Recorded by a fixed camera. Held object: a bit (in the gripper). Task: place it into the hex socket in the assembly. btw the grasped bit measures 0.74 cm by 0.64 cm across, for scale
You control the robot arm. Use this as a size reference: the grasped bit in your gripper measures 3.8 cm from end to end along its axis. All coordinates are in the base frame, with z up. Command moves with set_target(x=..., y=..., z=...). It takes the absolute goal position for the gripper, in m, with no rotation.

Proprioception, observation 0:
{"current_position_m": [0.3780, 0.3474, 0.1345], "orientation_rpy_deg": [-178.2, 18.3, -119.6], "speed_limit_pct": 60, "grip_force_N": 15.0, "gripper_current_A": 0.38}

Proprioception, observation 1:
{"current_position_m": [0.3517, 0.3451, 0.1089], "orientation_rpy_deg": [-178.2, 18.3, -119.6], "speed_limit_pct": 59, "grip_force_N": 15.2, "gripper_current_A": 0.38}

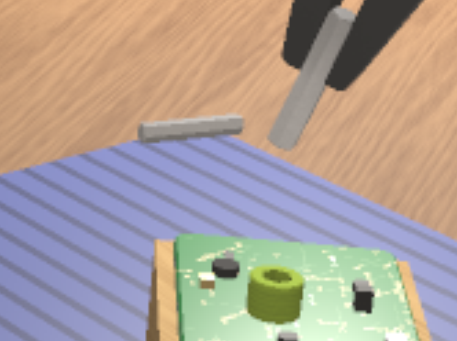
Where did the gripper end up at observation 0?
[0.3780, 0.3474, 0.1345]

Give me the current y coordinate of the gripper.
0.3451
